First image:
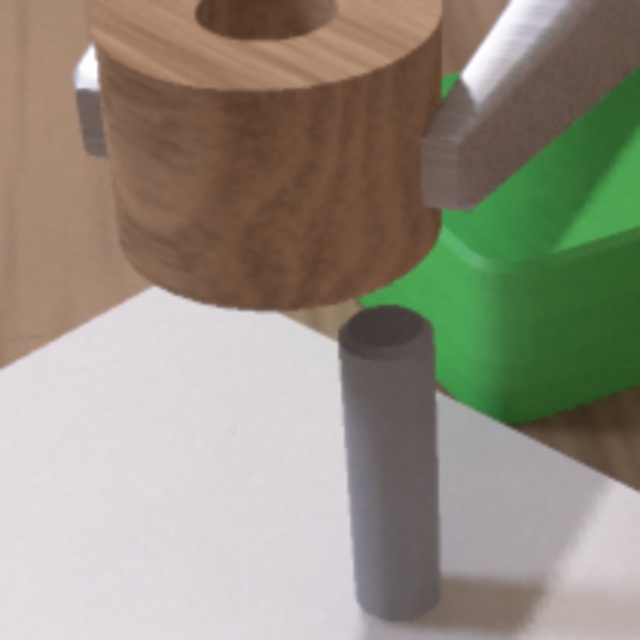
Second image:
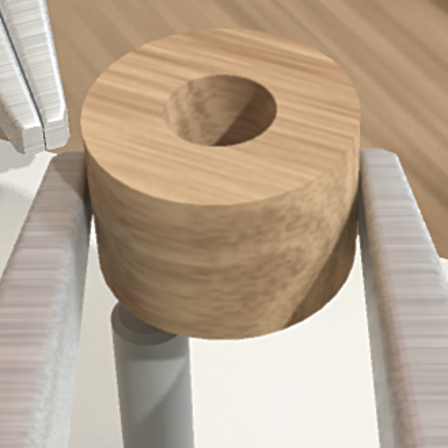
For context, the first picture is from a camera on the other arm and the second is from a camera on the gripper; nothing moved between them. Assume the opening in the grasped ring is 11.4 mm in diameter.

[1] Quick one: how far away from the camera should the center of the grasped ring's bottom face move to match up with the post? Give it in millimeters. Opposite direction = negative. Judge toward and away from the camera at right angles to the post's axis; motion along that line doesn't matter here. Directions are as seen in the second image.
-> -0.8
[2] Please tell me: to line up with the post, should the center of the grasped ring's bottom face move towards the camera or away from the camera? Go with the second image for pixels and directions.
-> Towards
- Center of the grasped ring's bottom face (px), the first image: (280, 226)
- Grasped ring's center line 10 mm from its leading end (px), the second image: (223, 175)
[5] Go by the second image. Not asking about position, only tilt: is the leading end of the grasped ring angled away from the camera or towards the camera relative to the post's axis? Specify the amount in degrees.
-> 0°
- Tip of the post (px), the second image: (149, 310)
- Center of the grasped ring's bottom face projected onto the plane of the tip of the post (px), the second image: (228, 301)
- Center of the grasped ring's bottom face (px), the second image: (227, 244)
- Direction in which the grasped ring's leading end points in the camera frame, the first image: [0.02, 0.69, 0.72]
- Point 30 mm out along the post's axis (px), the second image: (133, 98)
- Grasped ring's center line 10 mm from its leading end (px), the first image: (273, 115)
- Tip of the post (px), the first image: (385, 325)
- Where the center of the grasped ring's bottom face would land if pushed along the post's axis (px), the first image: (288, 317)
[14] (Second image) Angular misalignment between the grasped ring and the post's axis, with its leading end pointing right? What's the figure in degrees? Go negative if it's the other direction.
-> 1
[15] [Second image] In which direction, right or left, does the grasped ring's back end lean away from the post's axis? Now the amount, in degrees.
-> 1° left
